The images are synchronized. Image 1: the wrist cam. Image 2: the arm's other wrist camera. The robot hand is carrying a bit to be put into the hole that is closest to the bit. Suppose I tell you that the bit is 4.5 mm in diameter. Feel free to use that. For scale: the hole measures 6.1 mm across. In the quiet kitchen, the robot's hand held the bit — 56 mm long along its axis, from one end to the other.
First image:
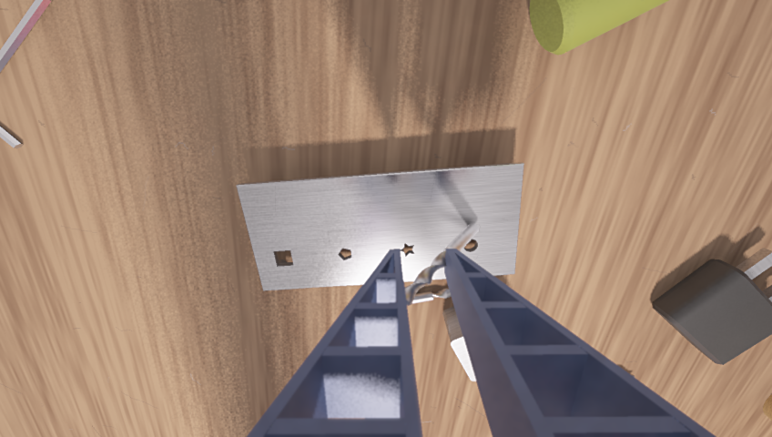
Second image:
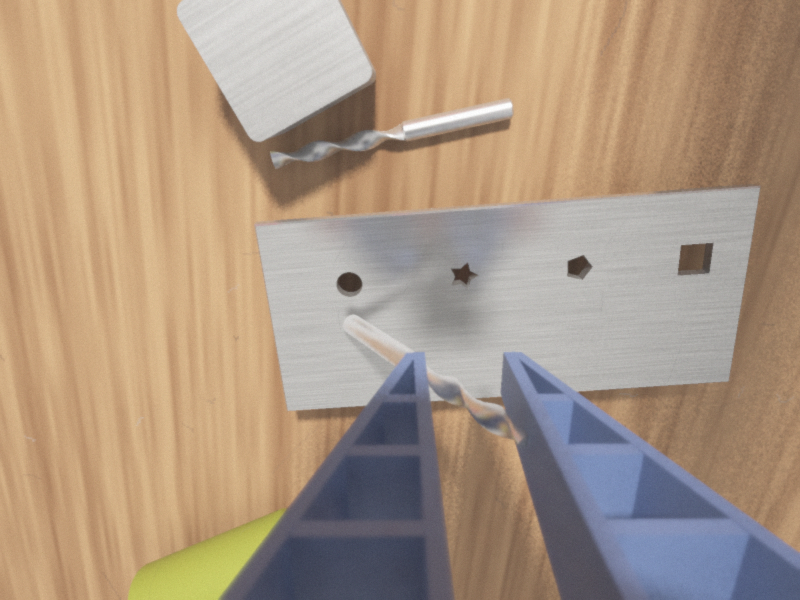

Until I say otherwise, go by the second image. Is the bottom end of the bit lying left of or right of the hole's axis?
Right

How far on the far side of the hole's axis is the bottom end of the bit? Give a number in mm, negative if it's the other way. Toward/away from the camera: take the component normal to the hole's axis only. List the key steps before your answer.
The second image: leading end at (350, 323), hole at (349, 284)
The first image: leading end at (473, 228), hole at (470, 245)
Let g be the gap along the axis, d the offset away from the second image's camera, and s the offset to the right in the second image
s ≈ 2.3 mm
In the second image it looks 8.6 mm out along the axis: 0.34 g + 0.94 d - 0.03 s = 8.6
In the first image it looks -5.5 mm out along the axis: 0.5 g - 0.6 d - 0.62 s = -5.5
Solving: g = 2.0 mm, d = 8.5 mm
=> 8.5

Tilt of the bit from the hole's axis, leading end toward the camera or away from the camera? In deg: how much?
Away, 10°

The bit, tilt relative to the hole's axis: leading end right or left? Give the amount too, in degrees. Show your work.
Leading end at (350, 323)
50 mm back along its center line: (501, 423)
If it were straight, that would be at (322, 461)
The difference has a component of 172.1 px right
At about 6.5 px/mm, that's 172.1 / 6.5 = 26.5 mm
Its rear end leans asin(26.5 / 50) = 32° that way, so its leading end points left
=> Left, 32°
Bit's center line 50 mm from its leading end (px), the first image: (413, 289)
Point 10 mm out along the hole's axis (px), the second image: (345, 300)
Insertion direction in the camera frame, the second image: [0.00, -0.36, 0.93]
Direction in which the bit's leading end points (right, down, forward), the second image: [-0.55, -0.28, 0.78]
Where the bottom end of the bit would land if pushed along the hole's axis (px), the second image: (351, 319)
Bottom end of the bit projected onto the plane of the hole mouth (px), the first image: (472, 225)

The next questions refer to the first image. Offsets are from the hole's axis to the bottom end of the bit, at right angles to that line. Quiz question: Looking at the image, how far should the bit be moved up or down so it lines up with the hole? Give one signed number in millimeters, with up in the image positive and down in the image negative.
-8.8 mm

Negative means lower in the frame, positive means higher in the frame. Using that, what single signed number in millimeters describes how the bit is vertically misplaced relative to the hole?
+8.8 mm
